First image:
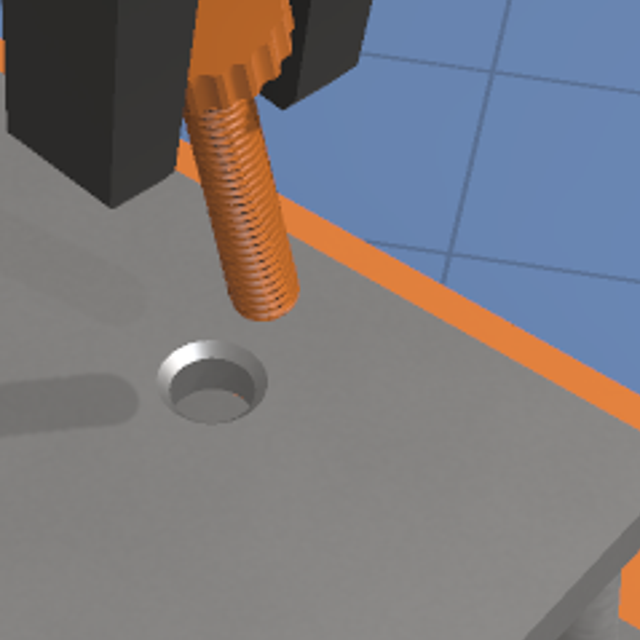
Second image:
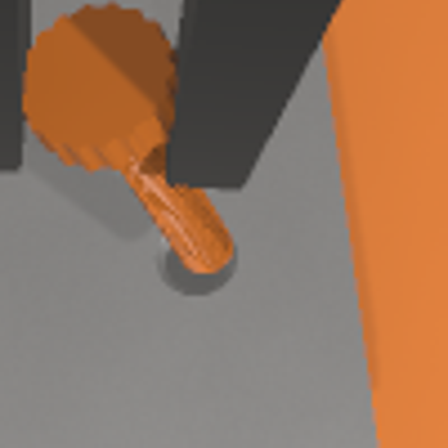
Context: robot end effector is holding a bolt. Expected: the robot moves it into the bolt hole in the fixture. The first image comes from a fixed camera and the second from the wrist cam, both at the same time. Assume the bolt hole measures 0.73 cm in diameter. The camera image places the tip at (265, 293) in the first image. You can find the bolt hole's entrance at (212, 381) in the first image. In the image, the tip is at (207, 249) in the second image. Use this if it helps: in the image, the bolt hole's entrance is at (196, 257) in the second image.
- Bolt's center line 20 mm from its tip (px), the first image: (231, 156)
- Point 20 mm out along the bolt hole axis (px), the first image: (211, 220)
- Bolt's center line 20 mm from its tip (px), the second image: (157, 172)
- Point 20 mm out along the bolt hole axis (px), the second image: (188, 184)
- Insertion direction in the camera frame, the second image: [0.06, 0.44, 0.90]
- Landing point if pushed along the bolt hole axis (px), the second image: (211, 293)
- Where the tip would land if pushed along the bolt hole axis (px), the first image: (264, 397)
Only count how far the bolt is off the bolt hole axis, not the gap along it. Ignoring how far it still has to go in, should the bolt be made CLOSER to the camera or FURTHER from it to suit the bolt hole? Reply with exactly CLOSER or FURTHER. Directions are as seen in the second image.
FURTHER
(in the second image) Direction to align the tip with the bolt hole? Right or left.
Left
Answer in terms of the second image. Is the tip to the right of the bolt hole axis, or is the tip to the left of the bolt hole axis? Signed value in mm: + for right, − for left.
1.3
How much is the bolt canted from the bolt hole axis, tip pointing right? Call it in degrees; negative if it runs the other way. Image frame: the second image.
12
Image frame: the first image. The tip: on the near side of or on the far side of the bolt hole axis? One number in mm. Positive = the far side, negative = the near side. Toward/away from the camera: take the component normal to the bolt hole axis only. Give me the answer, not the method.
-1.8
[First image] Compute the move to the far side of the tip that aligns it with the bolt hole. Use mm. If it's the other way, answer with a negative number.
1.8
